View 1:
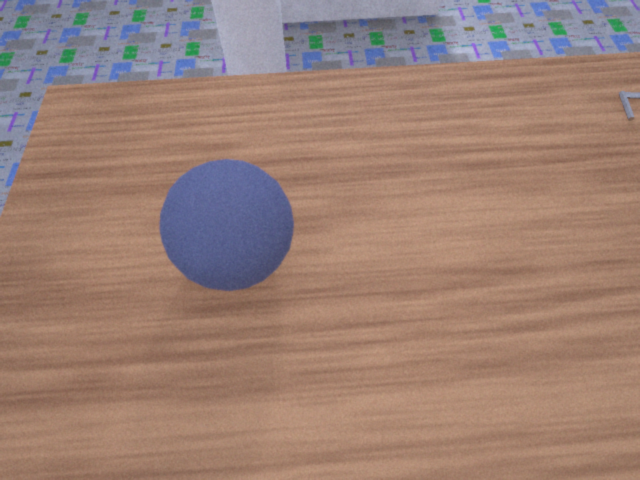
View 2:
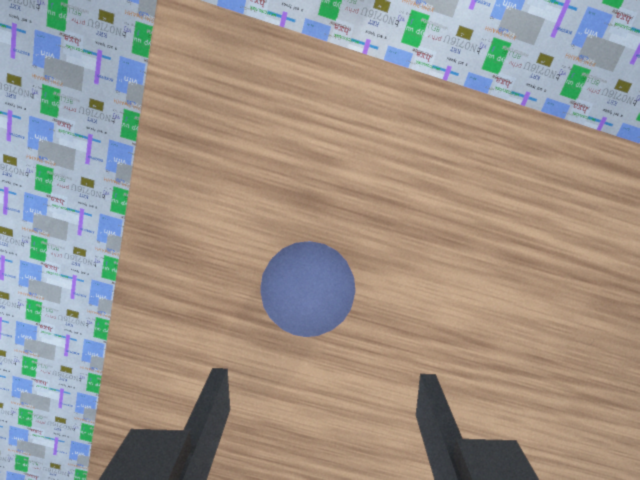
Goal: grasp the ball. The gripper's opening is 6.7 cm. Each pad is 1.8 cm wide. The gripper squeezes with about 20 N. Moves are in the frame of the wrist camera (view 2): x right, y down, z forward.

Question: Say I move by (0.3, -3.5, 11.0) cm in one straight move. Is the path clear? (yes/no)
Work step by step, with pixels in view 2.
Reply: Path of the gripper's tip: (323, 390) to (325, 269)
Height above the table: 18.7 cm to 7.2 cm
Nothing is in the way.
Answer: yes
